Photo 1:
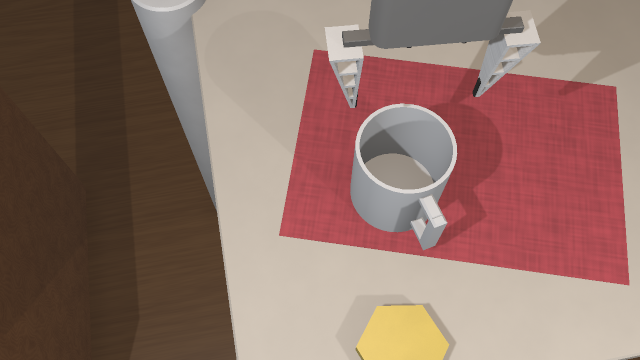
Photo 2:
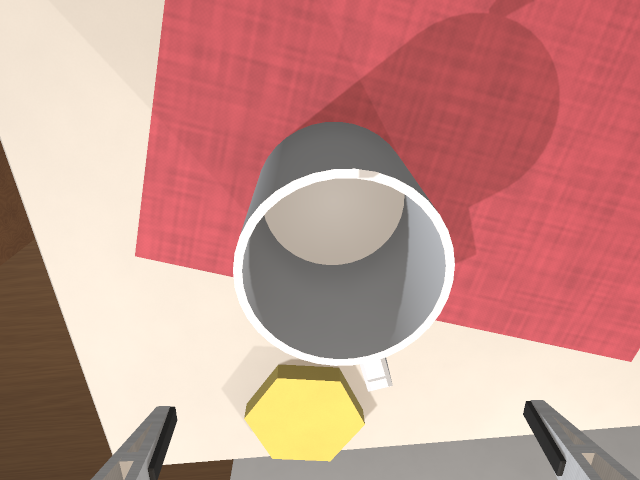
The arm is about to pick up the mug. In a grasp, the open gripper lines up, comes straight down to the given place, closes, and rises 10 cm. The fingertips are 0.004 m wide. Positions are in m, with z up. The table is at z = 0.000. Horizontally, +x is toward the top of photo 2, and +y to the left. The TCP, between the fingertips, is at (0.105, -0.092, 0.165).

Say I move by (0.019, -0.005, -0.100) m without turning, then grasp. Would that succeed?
Yes.

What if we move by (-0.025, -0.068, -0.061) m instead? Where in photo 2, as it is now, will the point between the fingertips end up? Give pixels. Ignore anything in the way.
(510, 343)

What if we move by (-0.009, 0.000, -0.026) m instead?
(343, 373)
